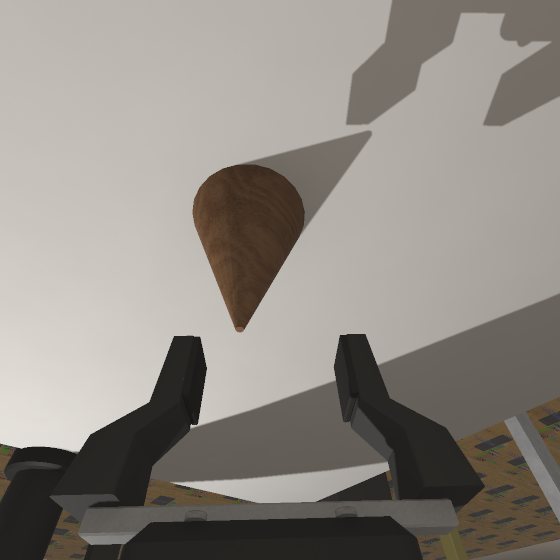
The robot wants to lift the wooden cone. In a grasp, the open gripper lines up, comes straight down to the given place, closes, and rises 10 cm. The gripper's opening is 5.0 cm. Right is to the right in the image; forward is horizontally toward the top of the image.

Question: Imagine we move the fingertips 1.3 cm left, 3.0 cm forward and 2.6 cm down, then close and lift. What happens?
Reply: The fingers miss it, and close on air.

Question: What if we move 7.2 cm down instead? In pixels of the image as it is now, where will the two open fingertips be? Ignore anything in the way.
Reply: [223, 244] and [316, 244]

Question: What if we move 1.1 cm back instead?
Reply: [208, 370] and [333, 368]
